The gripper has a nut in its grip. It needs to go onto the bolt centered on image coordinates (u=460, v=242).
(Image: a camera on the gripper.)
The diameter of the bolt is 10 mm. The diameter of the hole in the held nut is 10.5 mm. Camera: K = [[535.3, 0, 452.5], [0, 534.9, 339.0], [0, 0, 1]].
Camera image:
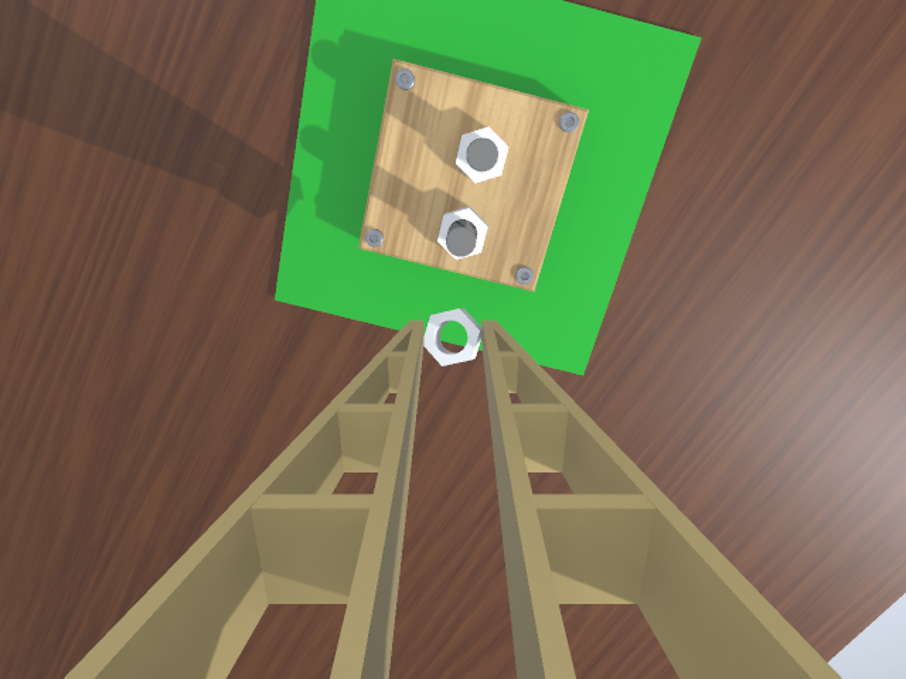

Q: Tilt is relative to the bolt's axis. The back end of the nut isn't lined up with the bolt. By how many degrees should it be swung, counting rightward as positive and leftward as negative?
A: +9°
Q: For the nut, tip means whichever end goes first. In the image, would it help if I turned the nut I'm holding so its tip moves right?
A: No
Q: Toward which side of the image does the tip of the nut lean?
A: Right
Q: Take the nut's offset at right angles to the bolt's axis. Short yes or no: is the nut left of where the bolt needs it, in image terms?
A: Yes
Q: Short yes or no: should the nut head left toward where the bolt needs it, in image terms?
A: No
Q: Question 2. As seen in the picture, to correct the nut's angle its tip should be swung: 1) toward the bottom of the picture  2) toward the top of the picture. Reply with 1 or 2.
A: 2
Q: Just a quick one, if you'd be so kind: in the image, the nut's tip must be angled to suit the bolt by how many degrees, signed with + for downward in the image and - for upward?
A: -16°
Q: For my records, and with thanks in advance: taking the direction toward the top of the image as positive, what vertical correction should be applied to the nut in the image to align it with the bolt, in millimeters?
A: +29 mm
